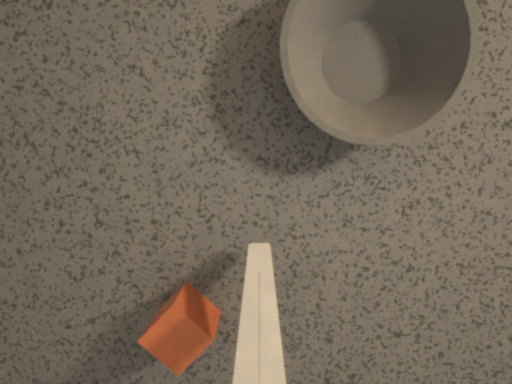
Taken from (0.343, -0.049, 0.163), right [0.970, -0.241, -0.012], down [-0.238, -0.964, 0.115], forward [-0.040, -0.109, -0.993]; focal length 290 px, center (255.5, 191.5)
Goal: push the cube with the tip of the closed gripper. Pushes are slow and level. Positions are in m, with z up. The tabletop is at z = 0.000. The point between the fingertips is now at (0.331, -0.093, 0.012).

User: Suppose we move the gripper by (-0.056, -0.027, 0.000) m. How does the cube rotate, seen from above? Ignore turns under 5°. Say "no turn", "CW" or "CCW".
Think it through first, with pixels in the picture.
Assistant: The push goes from (259, 245) to (173, 315).
In the picture, it goes mostly left.
The center of mass is at (182, 325).
The push's line passes above the center of mass.
Pushing left, above the center of mass, turns it counterclockwise.
Answer: CCW
